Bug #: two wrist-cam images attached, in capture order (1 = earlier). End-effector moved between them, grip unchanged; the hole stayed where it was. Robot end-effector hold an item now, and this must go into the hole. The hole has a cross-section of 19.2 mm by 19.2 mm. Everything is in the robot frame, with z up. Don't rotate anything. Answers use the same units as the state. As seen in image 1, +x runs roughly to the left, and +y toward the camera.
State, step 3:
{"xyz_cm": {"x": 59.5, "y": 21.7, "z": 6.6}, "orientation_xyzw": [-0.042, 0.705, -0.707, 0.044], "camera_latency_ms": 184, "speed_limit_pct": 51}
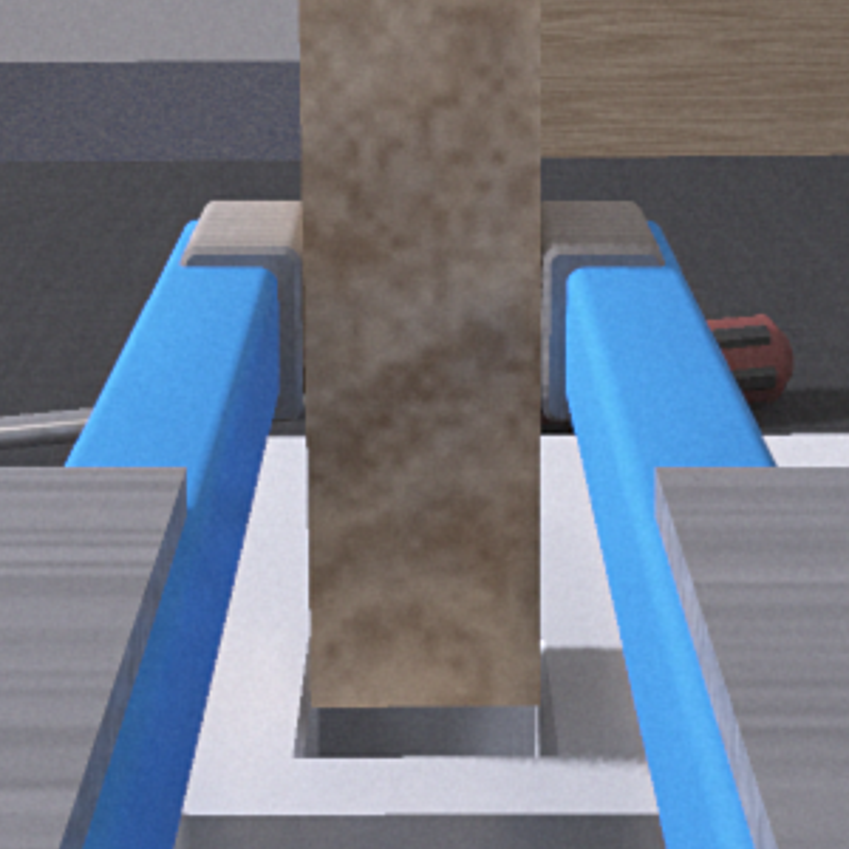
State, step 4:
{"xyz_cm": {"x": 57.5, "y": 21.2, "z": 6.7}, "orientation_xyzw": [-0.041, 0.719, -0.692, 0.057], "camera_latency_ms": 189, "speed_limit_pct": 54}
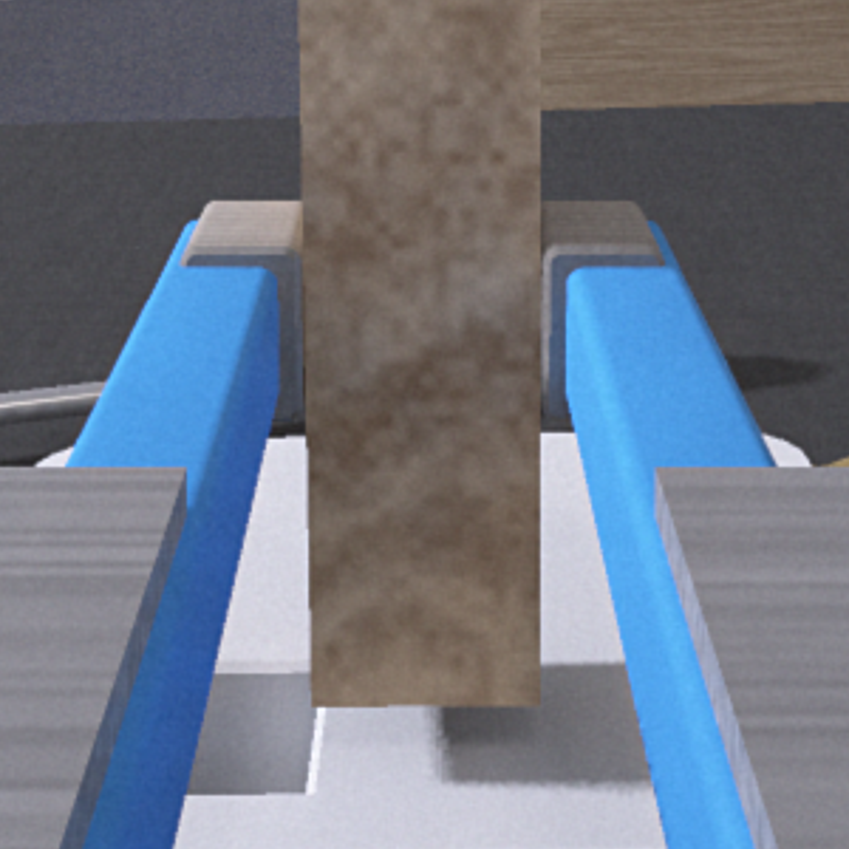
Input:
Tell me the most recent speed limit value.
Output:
54%

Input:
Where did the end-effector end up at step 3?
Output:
{"x": 59.5, "y": 21.7, "z": 6.6}

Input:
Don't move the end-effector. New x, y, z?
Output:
{"x": 57.5, "y": 21.2, "z": 6.7}
